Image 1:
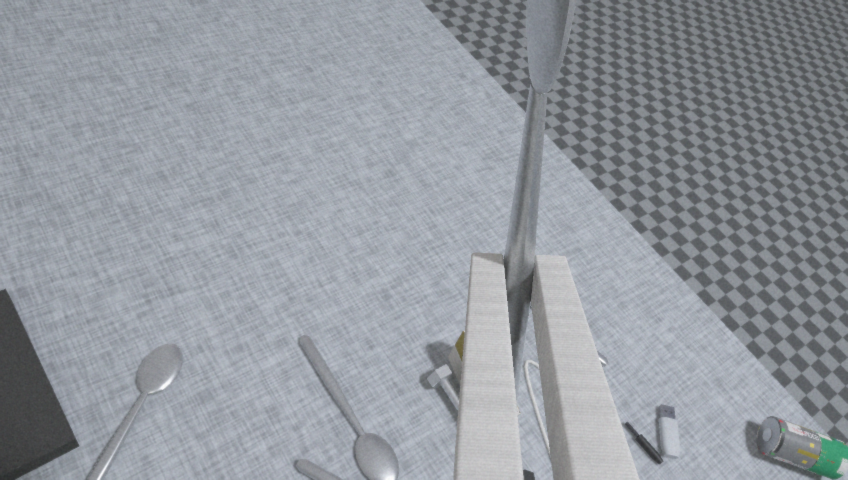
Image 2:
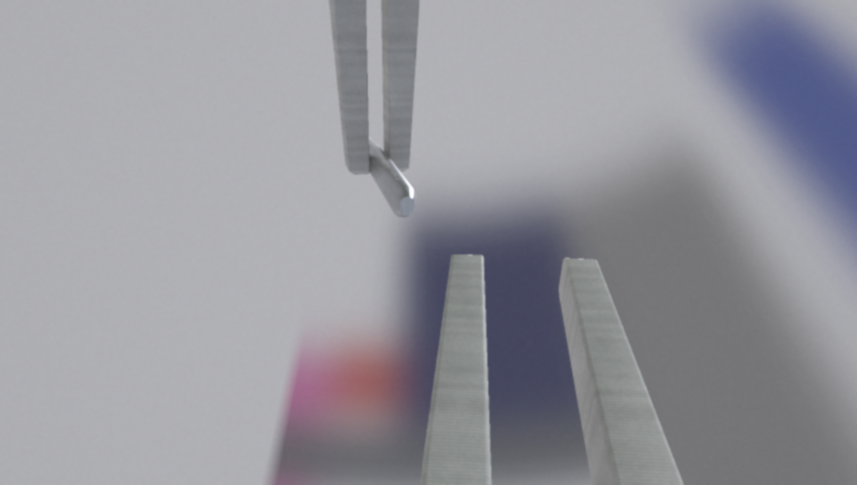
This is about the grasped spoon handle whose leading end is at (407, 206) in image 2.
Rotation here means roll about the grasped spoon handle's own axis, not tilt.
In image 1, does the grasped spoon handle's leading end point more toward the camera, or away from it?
away

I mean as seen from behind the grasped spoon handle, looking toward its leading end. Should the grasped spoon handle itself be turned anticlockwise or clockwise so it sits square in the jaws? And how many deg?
clockwise, 4°

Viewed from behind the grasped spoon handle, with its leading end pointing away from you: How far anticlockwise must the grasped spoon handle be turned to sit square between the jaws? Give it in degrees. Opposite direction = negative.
-4

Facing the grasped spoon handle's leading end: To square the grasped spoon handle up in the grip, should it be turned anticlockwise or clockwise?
anticlockwise
